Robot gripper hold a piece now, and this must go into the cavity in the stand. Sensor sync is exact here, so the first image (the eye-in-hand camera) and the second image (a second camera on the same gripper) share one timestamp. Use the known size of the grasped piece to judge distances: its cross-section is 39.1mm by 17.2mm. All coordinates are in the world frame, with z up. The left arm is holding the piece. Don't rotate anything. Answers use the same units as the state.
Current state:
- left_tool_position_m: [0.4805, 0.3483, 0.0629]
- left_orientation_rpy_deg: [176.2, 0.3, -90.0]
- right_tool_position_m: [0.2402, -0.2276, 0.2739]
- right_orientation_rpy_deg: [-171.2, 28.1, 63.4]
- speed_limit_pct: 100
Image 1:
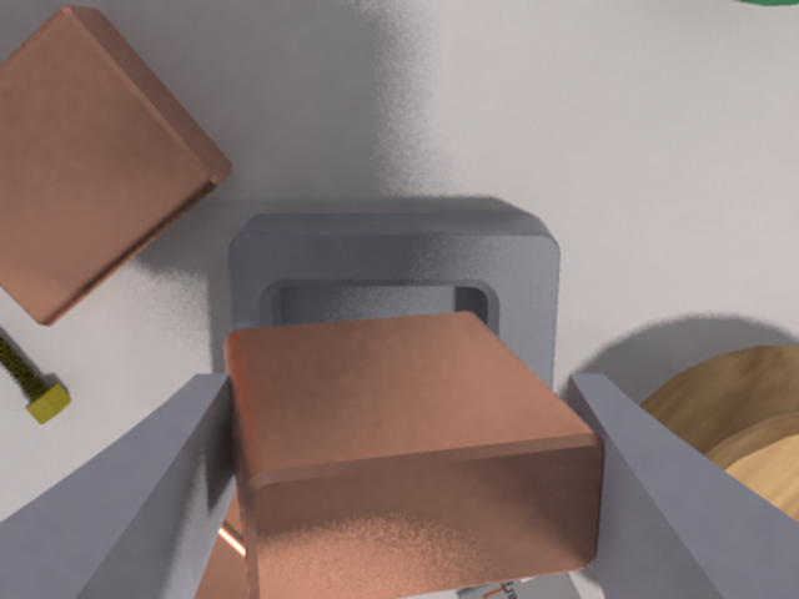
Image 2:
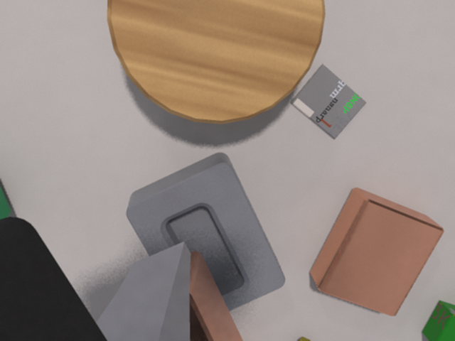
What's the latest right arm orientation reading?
[-171.2, 28.1, 63.4]

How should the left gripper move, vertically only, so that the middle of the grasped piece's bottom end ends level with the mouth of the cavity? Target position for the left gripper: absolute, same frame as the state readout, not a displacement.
[0.4805, 0.3483, 0.0336]

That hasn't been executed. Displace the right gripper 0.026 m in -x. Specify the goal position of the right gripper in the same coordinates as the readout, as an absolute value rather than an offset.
[0.2142, -0.2276, 0.2739]
